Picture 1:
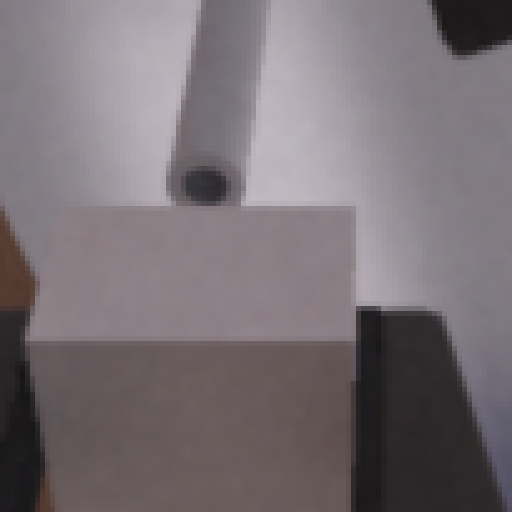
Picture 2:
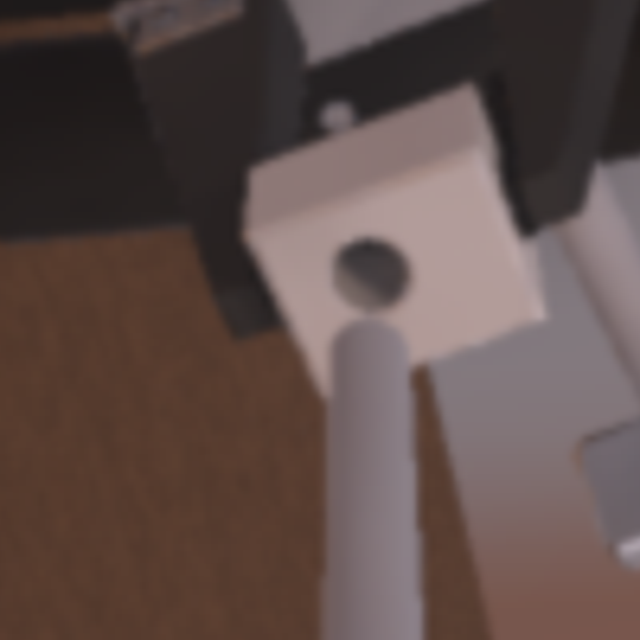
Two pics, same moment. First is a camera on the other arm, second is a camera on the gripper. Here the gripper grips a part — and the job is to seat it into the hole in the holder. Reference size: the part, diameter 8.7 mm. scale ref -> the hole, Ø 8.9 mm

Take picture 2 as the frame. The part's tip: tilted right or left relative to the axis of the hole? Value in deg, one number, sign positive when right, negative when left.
0
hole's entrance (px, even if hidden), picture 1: (188, 303)
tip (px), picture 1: (205, 186)
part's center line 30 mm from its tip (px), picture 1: (228, 48)
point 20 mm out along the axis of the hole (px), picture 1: (205, 190)
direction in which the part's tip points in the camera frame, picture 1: [-0.01, 0.64, -0.77]
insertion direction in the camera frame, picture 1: [0.00, 0.64, -0.77]
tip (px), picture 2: (369, 356)
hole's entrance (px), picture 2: (370, 278)
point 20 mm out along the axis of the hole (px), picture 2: (369, 353)
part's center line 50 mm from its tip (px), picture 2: (372, 588)
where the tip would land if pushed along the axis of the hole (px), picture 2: (369, 278)
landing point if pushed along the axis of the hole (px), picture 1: (188, 302)
